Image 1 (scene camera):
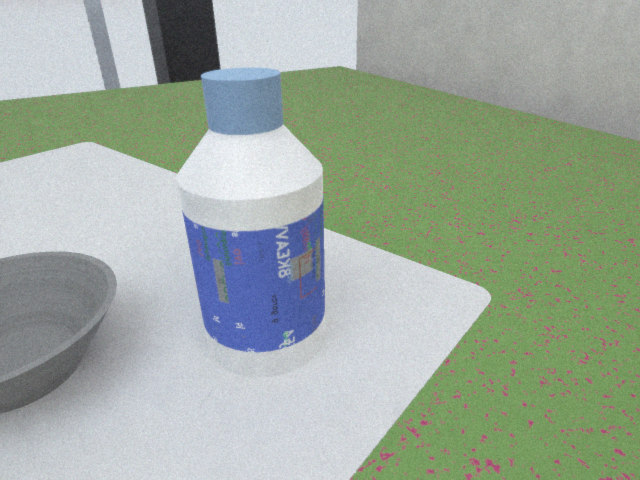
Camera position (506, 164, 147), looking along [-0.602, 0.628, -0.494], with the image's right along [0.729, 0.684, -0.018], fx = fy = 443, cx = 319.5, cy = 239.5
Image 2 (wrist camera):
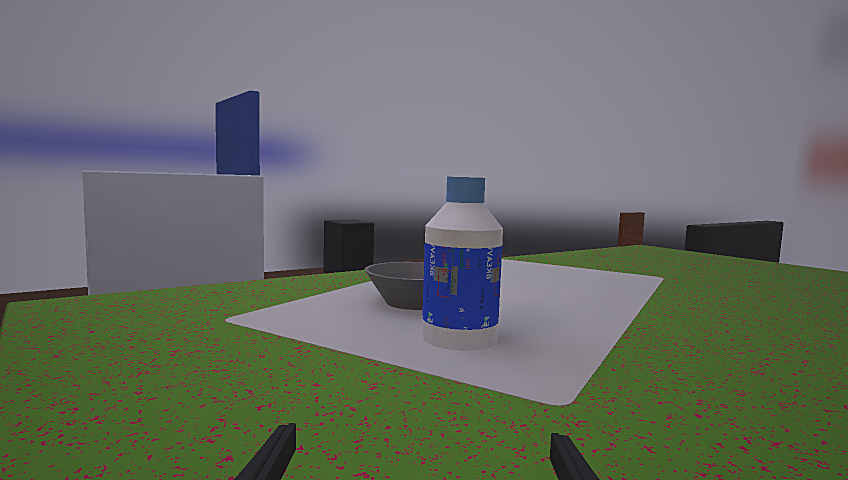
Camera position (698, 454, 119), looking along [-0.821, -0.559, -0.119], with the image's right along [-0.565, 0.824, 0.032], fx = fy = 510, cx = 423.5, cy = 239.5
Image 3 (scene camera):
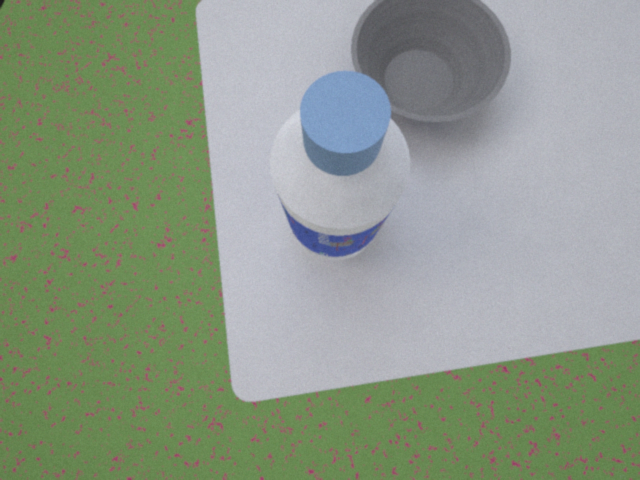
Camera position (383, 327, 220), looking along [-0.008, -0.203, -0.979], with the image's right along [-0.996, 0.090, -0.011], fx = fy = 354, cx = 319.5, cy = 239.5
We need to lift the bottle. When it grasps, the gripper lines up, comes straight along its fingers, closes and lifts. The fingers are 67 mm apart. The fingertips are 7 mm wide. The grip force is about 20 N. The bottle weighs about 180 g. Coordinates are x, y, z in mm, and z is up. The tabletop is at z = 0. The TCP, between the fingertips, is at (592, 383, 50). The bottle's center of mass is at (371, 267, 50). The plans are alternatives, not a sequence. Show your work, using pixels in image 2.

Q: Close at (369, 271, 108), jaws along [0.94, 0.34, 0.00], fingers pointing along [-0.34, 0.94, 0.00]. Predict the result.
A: Open fingertips: (464, 197) and (479, 194)
Their height above the table: 108 mm
Way in: clear.
The fingers overlap it by 19 mm from their tips.
Width at the pads: 27 mm
Once gripped, the pads press on it head-on.
Weight: about 180 g
Center of mass: (462, 272)
The pads can hold that.
Answer: It's held firmly, and lifts cleanly.

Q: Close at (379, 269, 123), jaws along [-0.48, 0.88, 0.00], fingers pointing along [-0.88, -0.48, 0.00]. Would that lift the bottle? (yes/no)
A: Open fingertips: (417, 172) and (511, 175)
Their height above the table: 123 mm
Way in: clear.
The fingers overlap it by 5 mm from their tips.
They meet a corner or a slope.
That's too steep for friction to hold.
Answer: no

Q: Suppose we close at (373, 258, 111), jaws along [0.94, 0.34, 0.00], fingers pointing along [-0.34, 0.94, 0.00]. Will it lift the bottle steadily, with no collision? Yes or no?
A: Open fingertips: (444, 191) and (461, 190)
Their height above the table: 111 mm
Way in: clear.
The fingers overlap it by 5 mm from their tips.
They meet a corner or a slope.
That's too steep for friction to hold.
Answer: No

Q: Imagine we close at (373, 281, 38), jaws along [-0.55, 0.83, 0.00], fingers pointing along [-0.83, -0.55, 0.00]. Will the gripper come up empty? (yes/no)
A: Open fingertips: (431, 290) and (522, 293)
Their height above the table: 38 mm
Way in: a finger hits the bottle at (430, 287).
Answer: yes
